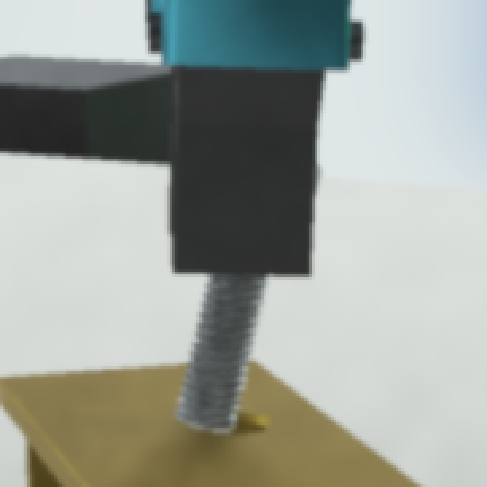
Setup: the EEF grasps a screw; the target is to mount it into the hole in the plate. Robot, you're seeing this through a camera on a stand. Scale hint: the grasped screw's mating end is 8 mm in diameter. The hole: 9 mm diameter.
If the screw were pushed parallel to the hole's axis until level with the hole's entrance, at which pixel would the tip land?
(204, 430)
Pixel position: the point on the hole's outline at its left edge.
(196, 424)
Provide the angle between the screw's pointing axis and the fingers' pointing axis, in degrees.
11
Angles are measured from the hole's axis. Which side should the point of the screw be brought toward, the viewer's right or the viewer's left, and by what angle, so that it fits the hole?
The viewer's right, 13°
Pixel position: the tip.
(204, 423)
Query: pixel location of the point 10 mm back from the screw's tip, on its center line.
(221, 348)
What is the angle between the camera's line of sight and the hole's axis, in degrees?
75
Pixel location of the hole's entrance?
(231, 423)
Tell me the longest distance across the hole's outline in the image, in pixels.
70
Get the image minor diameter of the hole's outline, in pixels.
18
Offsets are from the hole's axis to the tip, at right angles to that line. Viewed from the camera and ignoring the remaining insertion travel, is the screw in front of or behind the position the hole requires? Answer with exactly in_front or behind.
in_front
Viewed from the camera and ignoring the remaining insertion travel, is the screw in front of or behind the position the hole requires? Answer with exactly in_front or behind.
in_front
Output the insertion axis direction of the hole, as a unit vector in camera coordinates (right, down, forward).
[-0.02, 0.98, 0.21]
